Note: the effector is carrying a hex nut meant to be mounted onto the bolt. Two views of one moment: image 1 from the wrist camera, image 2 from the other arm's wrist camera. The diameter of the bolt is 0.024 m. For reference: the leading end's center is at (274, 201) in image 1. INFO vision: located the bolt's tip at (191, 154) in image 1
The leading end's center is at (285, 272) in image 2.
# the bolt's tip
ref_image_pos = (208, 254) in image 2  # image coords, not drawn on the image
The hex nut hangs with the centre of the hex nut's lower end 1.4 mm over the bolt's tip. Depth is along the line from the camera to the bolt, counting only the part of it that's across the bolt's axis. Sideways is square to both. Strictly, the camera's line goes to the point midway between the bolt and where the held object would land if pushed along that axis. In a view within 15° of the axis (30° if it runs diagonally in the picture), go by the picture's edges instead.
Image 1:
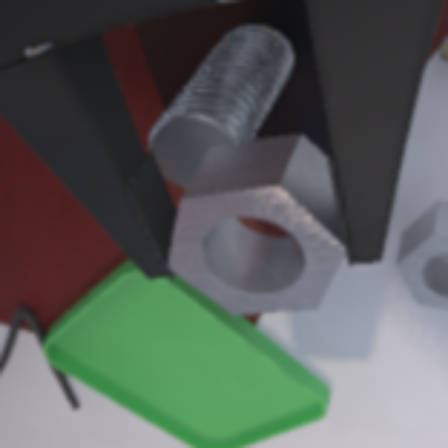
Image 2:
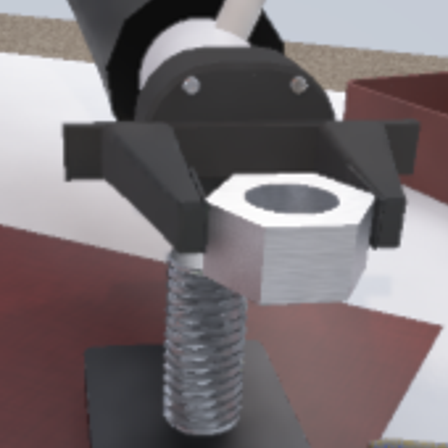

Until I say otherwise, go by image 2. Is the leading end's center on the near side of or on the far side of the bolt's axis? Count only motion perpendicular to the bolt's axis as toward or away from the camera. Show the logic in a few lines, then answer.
Image 2: leading end at (285, 272), bolt at (208, 254)
Image 1: leading end at (274, 201), bolt at (191, 154)
Let g be the gap along the axis, d the offset away from image 2's camera, and s the offset to the right in image 2
s ≈ 20.9 mm
In image 2 it looks -3.8 mm out along the axis: 0.92 g + 0.38 d - 0.02 s = -3.8
In image 1 it looks 1.0 mm out along the axis: 0.64 g - 0.66 d - 0.39 s = 1.0
Solving: g = 1.5 mm, d = -12.4 mm
=> Near side
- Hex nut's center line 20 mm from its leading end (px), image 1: (253, 256)
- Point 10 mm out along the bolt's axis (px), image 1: (177, 178)
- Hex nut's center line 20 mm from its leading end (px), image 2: (291, 199)
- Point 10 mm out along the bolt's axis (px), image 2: (210, 220)
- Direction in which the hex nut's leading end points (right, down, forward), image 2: [-0.02, 0.87, 0.48]
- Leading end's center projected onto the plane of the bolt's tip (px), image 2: (284, 277)
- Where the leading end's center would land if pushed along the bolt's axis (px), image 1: (276, 198)
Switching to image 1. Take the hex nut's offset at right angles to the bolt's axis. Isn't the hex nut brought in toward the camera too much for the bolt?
No
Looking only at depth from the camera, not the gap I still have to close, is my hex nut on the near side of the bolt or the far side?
It's on the far side.
